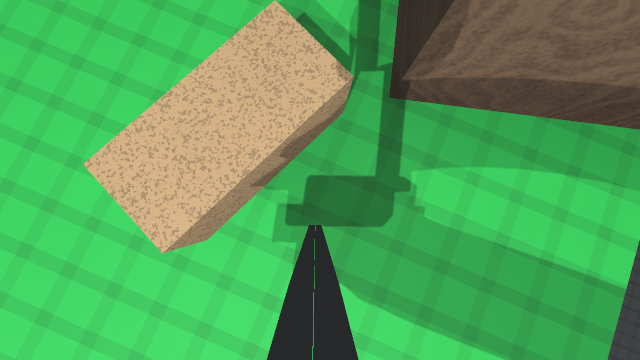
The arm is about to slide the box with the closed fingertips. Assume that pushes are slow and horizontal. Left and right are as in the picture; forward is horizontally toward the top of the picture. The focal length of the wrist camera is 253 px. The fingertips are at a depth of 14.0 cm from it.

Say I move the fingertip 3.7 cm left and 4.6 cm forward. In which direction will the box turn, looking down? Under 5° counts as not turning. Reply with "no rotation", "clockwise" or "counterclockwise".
no rotation

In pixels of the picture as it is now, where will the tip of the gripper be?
[250, 147]

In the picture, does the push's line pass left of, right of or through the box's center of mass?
Through it

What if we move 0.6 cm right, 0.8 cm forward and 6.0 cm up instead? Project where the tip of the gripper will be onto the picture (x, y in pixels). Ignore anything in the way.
[332, 221]

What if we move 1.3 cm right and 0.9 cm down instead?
[337, 228]

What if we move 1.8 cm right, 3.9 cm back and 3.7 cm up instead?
[360, 339]

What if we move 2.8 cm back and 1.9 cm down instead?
[315, 272]

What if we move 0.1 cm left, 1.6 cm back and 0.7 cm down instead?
[312, 256]
